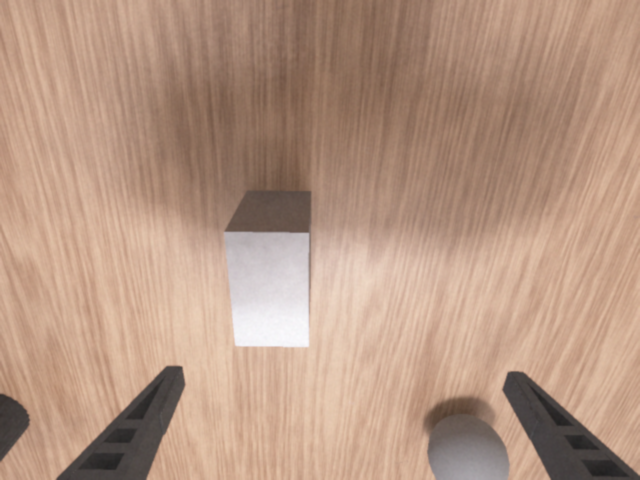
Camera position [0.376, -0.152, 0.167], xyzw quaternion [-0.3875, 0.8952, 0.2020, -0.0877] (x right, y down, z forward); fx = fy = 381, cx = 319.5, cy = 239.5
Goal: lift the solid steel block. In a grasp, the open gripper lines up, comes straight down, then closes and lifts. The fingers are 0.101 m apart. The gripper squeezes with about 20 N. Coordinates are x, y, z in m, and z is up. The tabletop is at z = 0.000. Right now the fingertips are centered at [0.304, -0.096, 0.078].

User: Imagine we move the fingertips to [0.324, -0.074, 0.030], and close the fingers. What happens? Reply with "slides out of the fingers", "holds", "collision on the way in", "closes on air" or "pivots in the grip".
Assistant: holds
